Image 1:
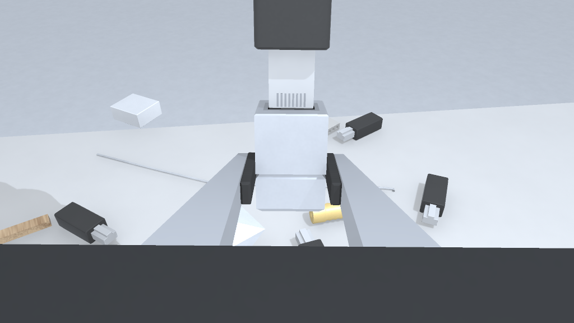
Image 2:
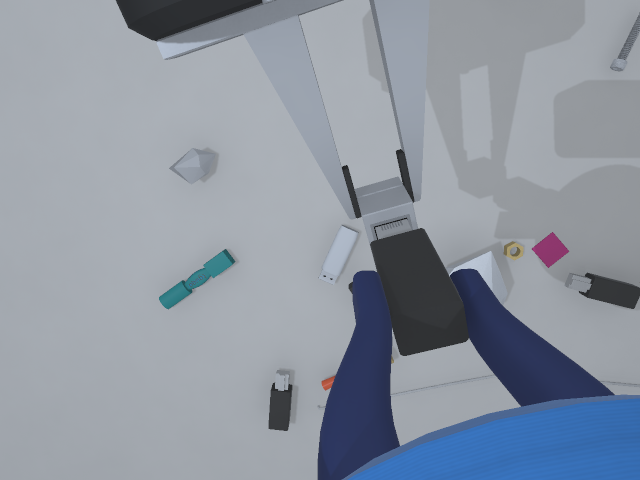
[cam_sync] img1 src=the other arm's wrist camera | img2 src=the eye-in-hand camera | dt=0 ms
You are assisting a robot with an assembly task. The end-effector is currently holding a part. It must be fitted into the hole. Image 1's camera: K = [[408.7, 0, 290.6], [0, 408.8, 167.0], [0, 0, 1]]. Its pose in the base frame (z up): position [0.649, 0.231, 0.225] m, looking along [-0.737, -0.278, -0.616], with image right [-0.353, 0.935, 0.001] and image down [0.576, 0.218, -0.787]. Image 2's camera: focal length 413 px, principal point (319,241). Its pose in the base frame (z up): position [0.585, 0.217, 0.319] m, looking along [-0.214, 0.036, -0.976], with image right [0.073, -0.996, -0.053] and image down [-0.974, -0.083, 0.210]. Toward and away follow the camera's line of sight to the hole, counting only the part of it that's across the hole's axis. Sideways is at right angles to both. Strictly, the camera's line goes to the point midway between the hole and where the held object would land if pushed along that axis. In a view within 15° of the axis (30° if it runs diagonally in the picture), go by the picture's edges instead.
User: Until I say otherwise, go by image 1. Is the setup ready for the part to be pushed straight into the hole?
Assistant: Yes. It's lined up and straight, so guide it straight in.
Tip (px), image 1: (291,106)
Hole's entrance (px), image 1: (291,106)
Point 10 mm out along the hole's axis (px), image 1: (291,68)
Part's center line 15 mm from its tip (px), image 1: (291,47)
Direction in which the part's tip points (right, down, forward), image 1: [-0.01, 0.94, 0.35]
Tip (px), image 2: (392,230)
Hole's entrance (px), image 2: (392,230)
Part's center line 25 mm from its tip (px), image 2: (406,268)
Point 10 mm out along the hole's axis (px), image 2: (397,244)
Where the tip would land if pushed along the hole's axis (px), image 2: (392,230)
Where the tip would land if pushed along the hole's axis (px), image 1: (291,106)
